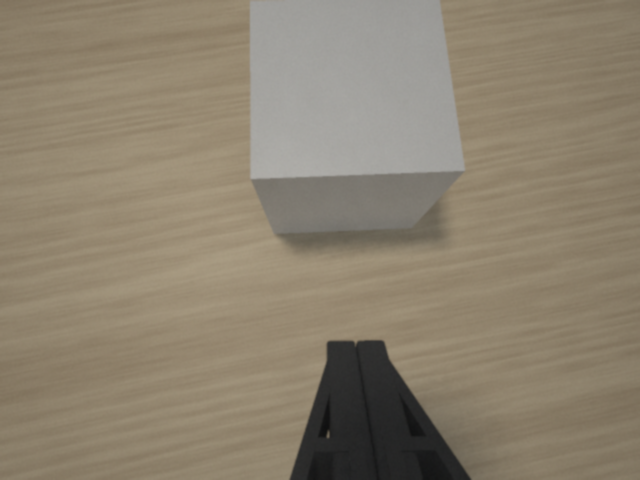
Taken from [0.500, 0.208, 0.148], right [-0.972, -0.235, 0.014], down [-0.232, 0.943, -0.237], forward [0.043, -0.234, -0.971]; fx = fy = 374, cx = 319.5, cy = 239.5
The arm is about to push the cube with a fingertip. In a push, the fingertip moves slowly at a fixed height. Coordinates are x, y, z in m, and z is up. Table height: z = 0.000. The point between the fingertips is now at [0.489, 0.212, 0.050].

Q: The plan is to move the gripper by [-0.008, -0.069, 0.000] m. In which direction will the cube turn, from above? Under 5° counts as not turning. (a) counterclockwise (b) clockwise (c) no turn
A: a
